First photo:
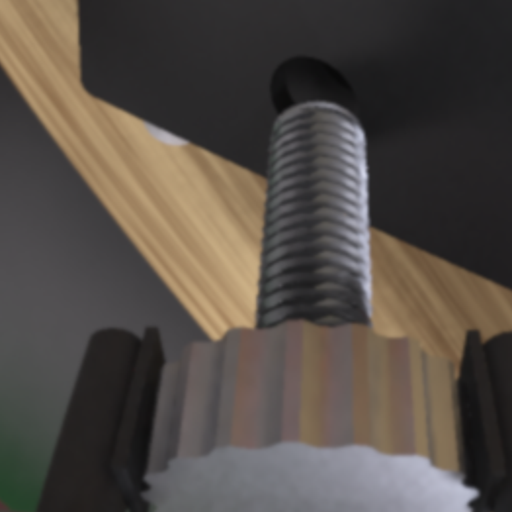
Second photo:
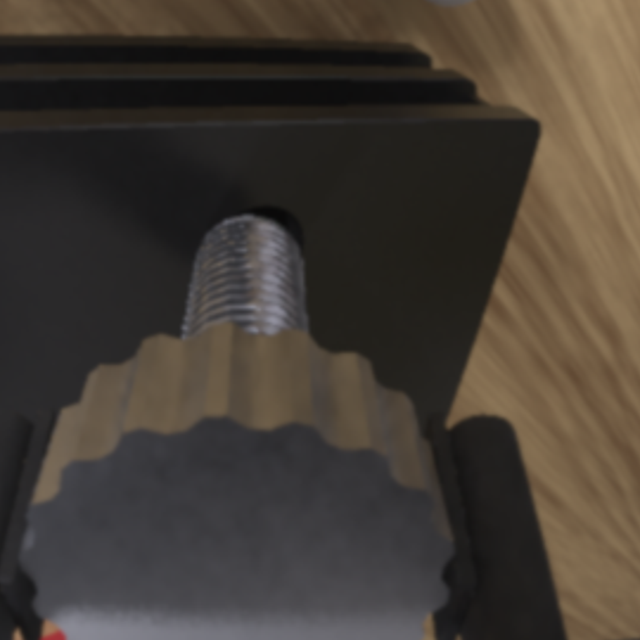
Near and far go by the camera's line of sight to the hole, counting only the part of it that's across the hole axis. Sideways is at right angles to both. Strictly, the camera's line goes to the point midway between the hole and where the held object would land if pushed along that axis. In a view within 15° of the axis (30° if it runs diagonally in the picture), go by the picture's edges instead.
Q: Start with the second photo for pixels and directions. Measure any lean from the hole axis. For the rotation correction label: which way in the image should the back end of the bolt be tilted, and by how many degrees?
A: Right, 17°
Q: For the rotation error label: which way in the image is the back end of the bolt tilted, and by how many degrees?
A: Left, 17°
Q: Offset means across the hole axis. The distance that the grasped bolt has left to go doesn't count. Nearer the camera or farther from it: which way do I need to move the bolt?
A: Farther from it.
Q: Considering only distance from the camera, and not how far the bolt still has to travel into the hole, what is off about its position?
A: It is too close to the camera
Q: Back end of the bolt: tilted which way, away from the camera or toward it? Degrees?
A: Toward the camera, 21°
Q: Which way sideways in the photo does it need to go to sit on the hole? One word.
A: right
